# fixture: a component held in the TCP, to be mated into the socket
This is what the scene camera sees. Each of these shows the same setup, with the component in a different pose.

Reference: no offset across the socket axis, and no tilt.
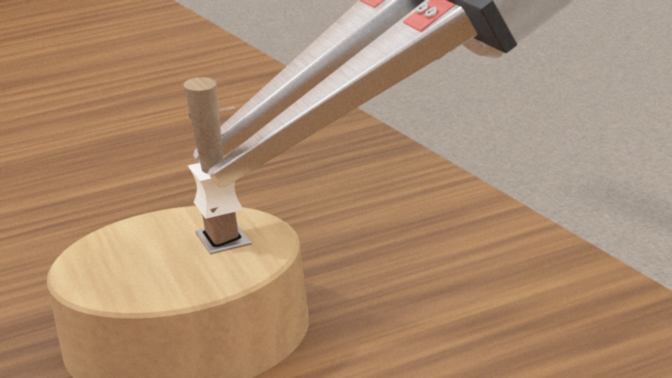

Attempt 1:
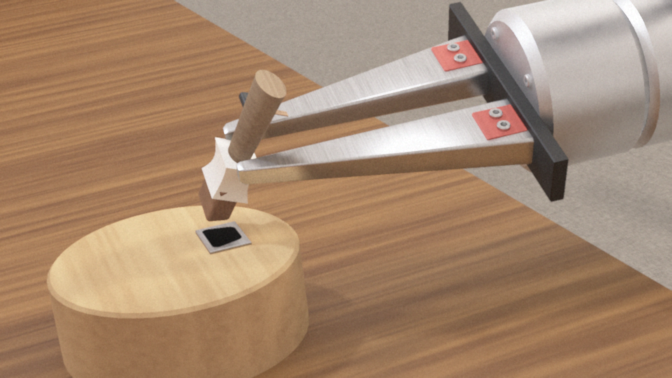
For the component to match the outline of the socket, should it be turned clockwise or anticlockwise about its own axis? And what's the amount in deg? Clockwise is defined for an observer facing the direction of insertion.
0 degrees

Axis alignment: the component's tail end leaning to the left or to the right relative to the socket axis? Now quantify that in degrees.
Right, 27 degrees

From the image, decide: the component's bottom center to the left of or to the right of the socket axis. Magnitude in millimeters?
Left, 2 mm

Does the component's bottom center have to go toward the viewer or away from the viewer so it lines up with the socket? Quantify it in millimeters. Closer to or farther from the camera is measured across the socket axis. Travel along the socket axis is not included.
Toward, 10 mm

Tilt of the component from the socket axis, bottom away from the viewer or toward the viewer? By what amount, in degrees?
Away, 17 degrees

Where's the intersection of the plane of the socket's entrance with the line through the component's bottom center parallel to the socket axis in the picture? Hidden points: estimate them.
(216, 226)

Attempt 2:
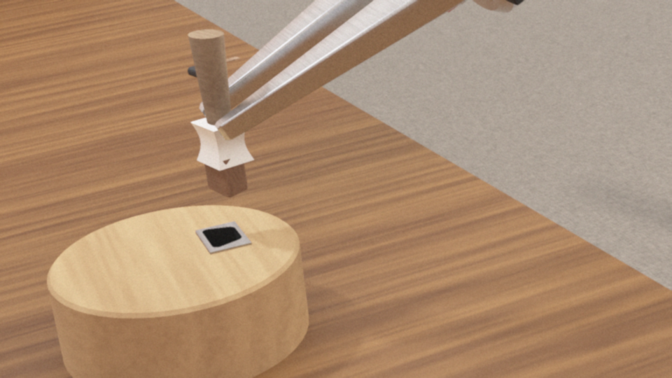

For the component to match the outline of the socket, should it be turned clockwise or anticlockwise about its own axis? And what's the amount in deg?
Clockwise, 14 degrees

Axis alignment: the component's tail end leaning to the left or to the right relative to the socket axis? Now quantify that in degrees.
0 degrees

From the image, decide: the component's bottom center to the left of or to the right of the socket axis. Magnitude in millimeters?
Right, 5 mm

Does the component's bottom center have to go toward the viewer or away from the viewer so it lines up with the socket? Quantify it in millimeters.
Toward, 1 mm

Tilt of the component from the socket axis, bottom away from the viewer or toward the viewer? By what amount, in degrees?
Toward, 2 degrees

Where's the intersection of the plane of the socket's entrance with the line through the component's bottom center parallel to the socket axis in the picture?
(236, 232)

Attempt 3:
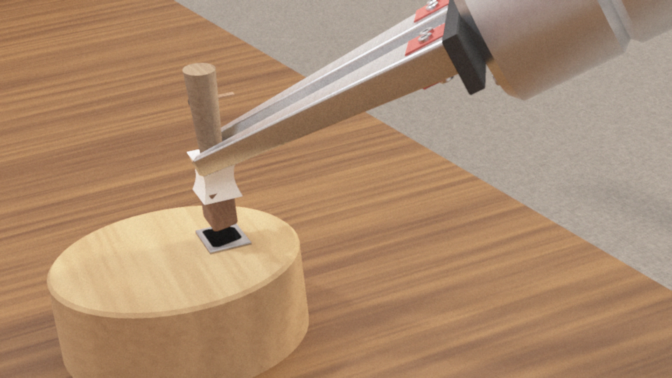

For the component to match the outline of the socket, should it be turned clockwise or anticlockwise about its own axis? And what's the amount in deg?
0 degrees

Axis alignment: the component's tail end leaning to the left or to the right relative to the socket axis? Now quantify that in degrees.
0 degrees

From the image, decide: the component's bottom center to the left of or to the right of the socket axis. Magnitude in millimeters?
0 mm

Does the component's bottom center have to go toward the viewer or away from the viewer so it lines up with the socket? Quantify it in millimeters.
Away, 1 mm

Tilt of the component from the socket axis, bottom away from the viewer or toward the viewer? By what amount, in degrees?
0 degrees

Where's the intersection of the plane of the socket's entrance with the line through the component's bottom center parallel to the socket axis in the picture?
(223, 236)

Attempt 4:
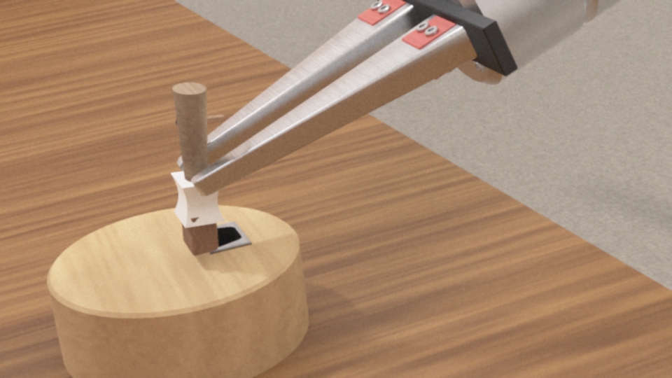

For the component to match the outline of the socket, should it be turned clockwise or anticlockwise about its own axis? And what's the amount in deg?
0 degrees

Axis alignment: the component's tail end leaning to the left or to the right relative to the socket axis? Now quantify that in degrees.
Right, 4 degrees

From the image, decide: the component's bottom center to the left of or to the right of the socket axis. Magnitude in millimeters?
Left, 9 mm

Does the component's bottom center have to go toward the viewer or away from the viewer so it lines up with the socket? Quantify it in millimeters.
Away, 15 mm

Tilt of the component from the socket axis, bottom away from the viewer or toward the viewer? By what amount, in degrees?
Toward, 2 degrees

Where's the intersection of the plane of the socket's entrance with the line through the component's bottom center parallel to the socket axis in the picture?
(202, 254)

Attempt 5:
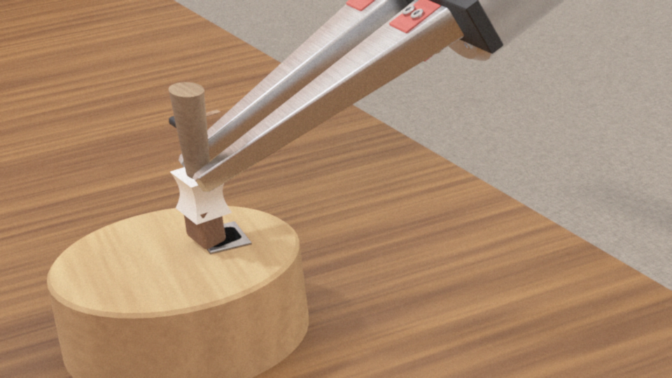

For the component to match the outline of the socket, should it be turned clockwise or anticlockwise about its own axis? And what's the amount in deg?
Clockwise, 11 degrees

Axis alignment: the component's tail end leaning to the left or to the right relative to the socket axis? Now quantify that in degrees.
Right, 1 degree

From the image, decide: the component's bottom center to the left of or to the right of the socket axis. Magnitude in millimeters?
Left, 6 mm

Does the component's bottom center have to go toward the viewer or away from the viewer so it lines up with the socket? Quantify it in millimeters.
Away, 3 mm

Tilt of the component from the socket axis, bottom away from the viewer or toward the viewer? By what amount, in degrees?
Away, 3 degrees

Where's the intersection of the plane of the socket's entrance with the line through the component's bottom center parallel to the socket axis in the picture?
(208, 240)
